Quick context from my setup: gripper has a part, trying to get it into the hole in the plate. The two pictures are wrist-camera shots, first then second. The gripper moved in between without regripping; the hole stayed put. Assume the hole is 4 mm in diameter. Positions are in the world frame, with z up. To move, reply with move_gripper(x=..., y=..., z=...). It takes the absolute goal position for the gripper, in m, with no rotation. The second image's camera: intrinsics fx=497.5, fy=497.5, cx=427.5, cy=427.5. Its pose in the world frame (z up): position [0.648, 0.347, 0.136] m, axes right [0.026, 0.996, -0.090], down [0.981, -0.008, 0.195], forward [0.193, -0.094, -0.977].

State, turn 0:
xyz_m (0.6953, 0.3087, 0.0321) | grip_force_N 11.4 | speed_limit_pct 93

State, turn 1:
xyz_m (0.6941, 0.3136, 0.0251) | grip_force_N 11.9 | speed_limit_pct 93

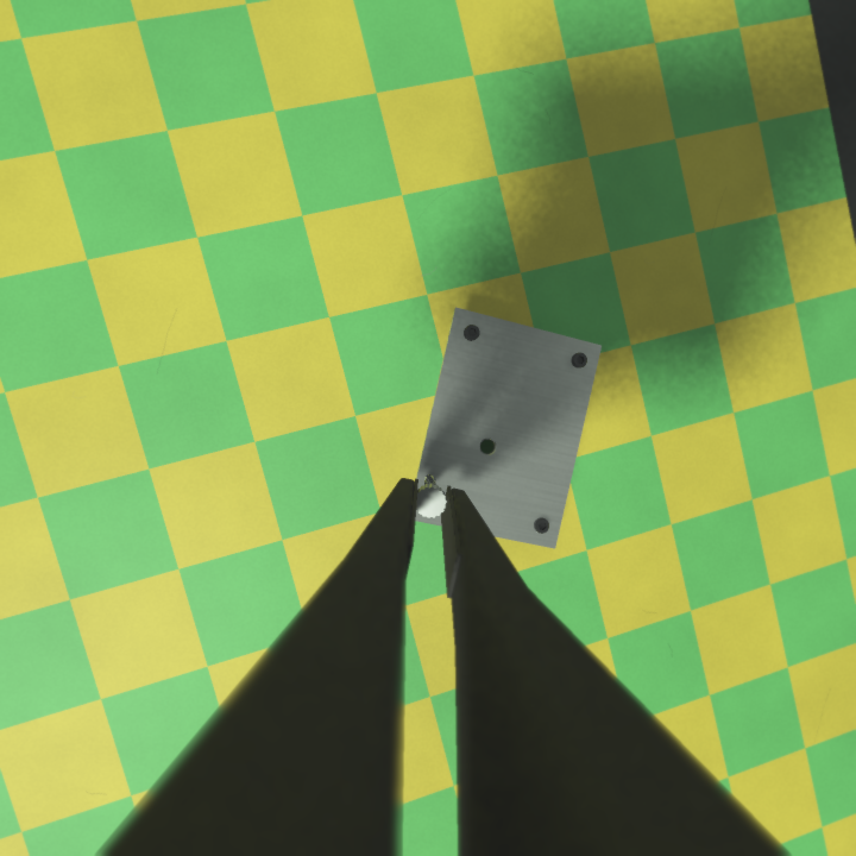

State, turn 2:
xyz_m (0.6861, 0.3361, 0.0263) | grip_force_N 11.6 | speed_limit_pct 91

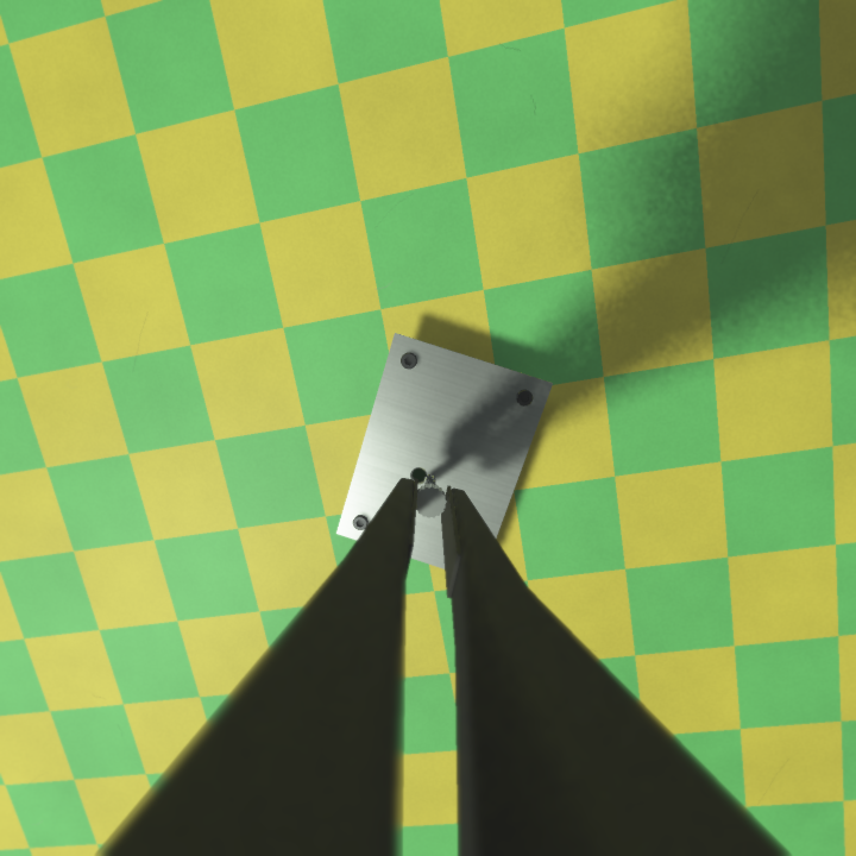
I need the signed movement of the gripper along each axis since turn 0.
(-0.0092, 0.0274, -0.0058)
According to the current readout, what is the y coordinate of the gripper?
0.3361 m
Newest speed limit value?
91%
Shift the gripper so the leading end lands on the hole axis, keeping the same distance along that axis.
move_gripper(x=0.6855, y=0.3331, z=0.0263)
